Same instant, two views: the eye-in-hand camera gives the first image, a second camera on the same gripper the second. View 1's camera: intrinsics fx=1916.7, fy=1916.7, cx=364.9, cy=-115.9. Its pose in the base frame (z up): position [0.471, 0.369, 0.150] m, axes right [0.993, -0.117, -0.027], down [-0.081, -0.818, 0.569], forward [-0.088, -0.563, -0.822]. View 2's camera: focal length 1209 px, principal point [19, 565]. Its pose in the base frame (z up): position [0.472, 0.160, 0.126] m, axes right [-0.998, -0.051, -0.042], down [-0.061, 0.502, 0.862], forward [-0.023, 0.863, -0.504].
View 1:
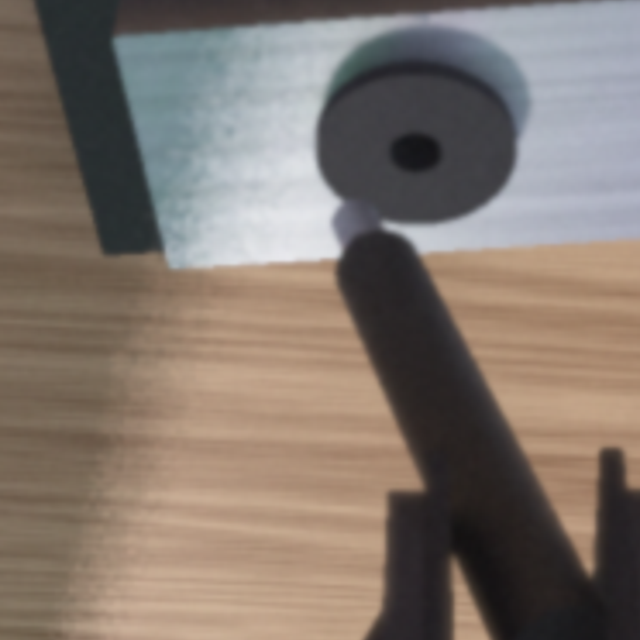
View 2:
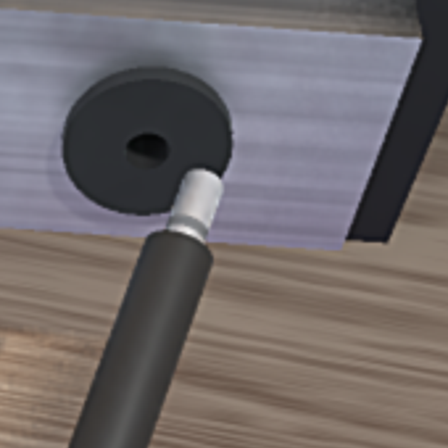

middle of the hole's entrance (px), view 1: [415, 152]
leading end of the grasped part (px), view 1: [353, 219]
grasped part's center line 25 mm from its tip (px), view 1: [427, 373]
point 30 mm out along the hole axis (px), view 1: [413, 416]
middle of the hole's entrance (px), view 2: [147, 151]
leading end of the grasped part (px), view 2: [203, 182]
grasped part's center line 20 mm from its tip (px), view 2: [145, 345]
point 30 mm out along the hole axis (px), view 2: [150, 366]
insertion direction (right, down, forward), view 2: [0.04, -0.86, 0.50]
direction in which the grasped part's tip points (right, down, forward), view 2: [0.34, -0.90, 0.27]
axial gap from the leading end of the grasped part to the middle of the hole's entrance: 6.2 mm
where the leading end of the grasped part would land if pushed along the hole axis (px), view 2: [201, 142]
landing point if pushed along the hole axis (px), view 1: [356, 171]
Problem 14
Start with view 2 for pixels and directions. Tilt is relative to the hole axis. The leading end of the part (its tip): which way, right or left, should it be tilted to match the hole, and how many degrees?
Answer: Left, 19°
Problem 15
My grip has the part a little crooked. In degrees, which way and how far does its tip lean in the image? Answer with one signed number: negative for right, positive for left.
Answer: -19°
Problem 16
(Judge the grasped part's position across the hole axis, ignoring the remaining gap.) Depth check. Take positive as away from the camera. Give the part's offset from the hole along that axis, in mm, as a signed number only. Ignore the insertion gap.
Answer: -0.7
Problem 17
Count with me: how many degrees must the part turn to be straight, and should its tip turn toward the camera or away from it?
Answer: 11 degrees, away from the camera.
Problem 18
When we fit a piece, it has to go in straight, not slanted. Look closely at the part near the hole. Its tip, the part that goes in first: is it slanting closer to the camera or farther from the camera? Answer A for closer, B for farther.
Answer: A
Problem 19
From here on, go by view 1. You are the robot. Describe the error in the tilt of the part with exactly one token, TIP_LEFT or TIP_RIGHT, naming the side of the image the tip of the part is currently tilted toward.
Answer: TIP_LEFT
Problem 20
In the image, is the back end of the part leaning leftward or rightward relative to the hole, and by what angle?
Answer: Rightward, 15°
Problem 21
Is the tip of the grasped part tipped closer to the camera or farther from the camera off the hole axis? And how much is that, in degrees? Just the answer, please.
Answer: 16 degrees farther
